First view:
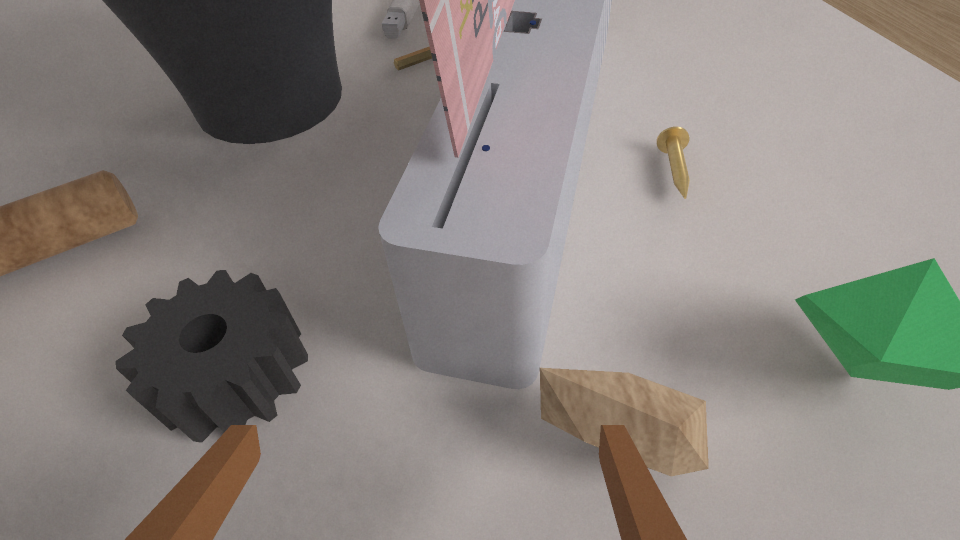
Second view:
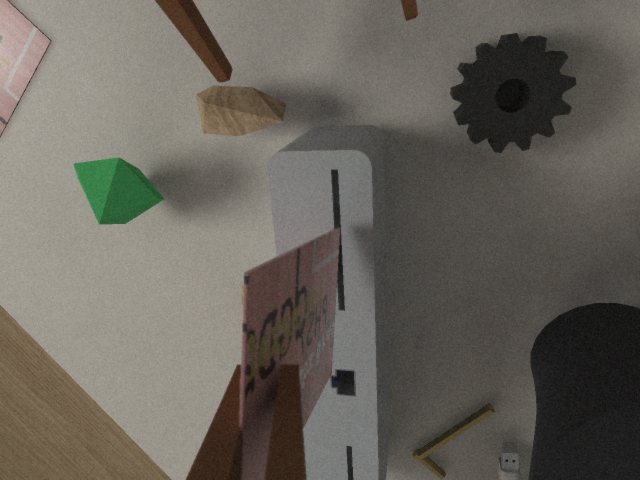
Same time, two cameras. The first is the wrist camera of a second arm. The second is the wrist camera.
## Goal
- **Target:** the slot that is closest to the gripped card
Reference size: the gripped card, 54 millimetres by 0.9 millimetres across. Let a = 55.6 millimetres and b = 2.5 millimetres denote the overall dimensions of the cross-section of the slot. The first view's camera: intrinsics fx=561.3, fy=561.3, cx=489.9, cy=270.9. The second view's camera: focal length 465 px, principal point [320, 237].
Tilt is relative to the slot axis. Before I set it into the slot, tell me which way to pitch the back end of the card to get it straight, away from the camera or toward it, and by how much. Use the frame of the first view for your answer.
Away from the camera by 15°
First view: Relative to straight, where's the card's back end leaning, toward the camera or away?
It's leaning toward the camera.
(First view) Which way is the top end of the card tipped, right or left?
It's tipped left.
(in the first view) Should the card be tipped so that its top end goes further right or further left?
right
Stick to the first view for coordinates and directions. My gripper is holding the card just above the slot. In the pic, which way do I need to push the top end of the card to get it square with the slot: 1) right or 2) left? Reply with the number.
1
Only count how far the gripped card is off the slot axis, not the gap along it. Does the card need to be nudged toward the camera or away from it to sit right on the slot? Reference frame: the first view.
Toward it
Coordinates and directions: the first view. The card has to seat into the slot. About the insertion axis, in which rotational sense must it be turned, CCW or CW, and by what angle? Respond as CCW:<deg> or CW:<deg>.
CCW:3
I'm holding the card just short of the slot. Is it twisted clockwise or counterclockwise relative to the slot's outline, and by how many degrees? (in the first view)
Clockwise, 3 degrees.
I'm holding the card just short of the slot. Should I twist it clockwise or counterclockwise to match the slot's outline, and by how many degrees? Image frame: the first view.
Counterclockwise, 3 degrees.
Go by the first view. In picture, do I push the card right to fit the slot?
No
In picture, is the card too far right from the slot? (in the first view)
Yes
